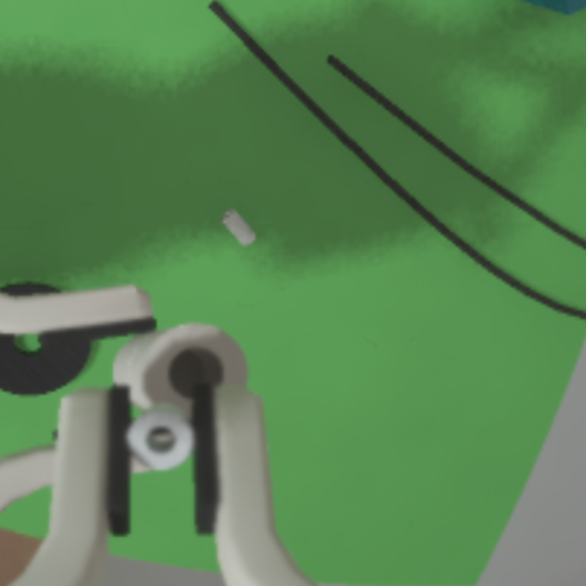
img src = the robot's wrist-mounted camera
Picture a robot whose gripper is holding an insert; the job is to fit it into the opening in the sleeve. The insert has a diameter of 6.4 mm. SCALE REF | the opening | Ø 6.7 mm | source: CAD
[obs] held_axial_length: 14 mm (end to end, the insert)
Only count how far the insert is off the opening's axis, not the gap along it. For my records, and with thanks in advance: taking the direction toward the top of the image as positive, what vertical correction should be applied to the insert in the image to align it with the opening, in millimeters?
+6.8 mm

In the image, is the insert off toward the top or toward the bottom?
Bottom

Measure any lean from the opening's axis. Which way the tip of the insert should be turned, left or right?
It should be turned to the left.

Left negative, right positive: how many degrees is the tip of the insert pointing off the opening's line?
11.6°

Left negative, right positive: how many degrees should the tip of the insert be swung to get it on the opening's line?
-11.6°

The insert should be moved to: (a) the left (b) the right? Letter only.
b

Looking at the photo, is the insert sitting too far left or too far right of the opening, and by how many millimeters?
Too far left, 4.2 mm

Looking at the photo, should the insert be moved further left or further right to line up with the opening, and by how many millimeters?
Further right, 4.2 mm
